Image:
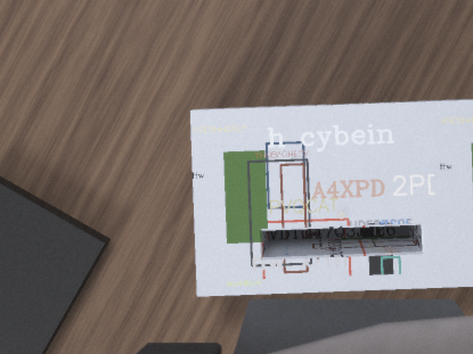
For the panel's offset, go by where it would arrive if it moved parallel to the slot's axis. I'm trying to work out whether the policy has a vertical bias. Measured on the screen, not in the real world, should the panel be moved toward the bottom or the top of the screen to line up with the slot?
Top
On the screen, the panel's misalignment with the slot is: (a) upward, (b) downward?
(b) downward
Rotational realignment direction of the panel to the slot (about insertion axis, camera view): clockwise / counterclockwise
counterclockwise
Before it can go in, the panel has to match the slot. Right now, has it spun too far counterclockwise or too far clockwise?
clockwise
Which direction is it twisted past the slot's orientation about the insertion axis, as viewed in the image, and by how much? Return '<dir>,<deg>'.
clockwise,2
